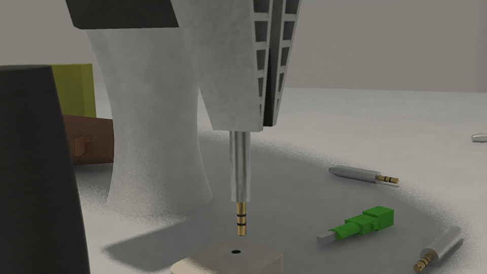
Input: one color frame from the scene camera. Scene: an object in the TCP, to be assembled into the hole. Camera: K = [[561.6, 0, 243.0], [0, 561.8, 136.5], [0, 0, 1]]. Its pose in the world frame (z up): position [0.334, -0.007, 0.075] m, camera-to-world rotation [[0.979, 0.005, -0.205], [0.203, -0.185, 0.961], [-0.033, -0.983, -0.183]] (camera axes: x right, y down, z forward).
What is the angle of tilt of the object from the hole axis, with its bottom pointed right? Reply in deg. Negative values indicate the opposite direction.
-1

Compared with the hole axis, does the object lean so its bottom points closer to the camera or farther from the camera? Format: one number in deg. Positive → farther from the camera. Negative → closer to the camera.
-1

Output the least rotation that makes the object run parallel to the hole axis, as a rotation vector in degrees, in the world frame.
[1, -1, 0]

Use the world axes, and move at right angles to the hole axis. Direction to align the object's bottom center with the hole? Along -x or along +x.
-x

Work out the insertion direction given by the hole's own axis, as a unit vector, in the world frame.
[0.00, 0.00, -1.00]

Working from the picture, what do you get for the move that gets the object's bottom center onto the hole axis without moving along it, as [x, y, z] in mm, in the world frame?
[-2.7, 0.7, 0.0]
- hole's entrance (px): (236, 251)
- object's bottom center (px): (241, 235)
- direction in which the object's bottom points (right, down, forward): [0.02, 0.99, 0.17]
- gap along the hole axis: 7.2 mm
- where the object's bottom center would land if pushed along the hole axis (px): (242, 253)
